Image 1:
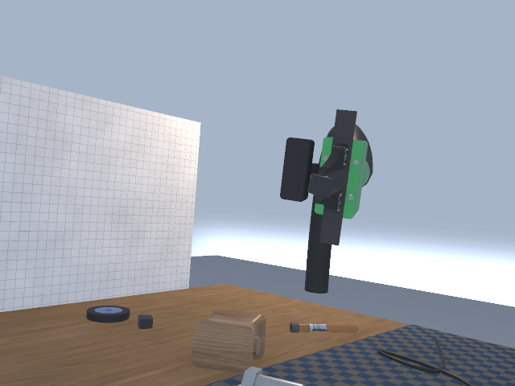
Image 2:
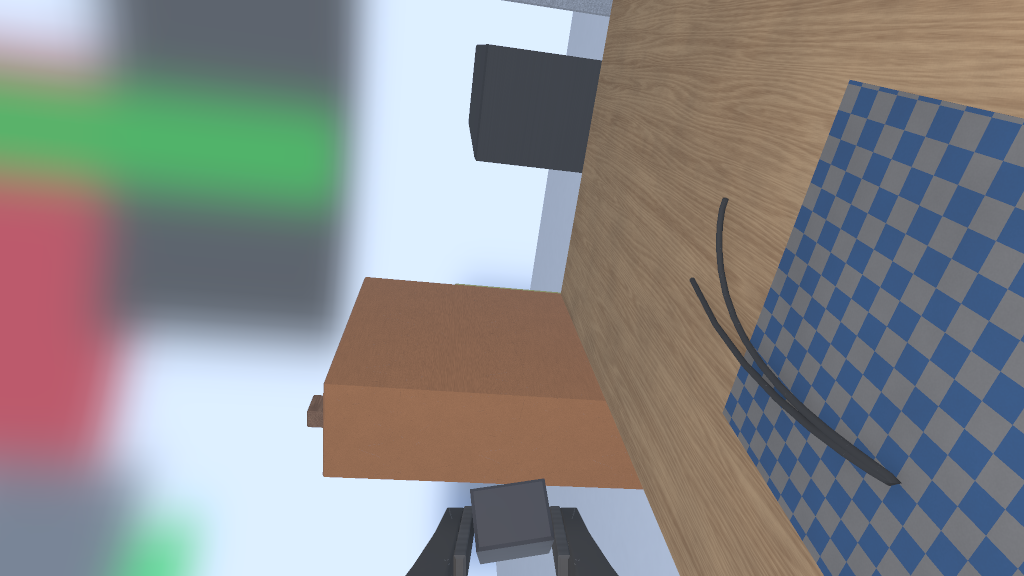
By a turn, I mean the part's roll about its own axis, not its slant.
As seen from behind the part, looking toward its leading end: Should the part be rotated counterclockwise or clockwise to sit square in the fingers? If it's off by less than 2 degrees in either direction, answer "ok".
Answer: clockwise
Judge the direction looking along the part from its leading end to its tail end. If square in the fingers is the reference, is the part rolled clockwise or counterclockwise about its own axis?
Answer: clockwise
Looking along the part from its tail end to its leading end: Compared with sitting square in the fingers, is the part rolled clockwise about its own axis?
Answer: no
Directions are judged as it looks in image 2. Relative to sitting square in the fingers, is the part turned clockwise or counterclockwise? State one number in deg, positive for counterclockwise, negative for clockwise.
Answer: 8
